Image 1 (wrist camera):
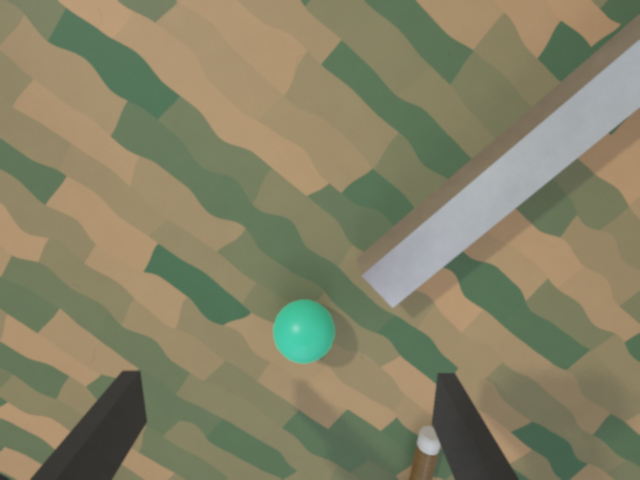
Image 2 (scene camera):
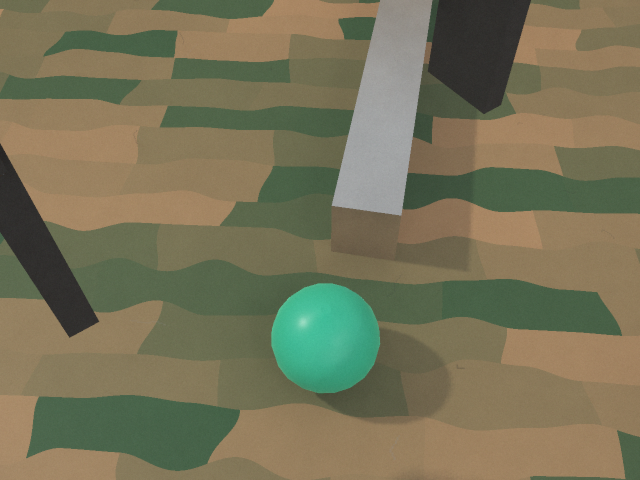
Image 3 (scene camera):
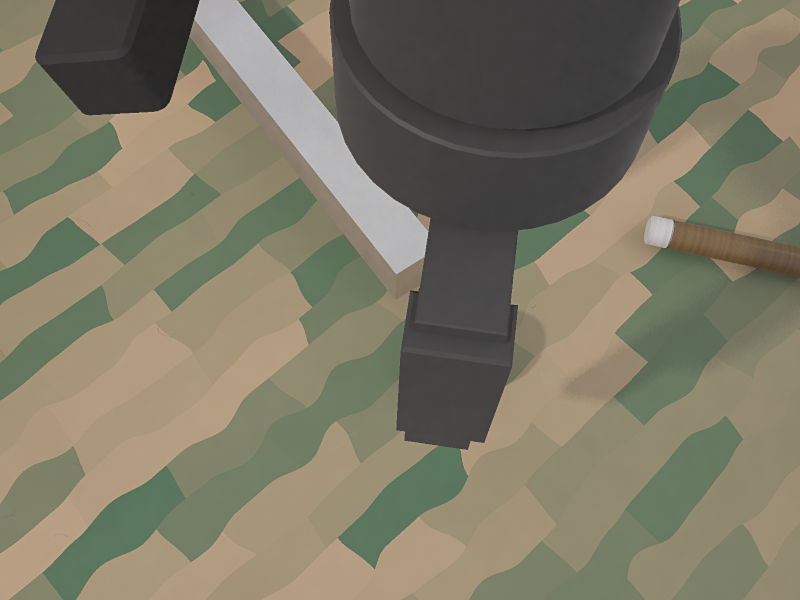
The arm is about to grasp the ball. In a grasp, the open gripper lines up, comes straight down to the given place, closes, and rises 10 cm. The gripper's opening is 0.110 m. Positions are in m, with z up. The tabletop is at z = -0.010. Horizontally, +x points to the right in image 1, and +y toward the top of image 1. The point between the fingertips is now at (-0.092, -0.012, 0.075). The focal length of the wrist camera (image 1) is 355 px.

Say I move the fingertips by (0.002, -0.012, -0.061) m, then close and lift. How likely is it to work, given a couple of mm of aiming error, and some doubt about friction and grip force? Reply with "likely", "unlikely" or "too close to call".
too close to call

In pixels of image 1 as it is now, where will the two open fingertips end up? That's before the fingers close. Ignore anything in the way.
(202, 338) and (400, 339)
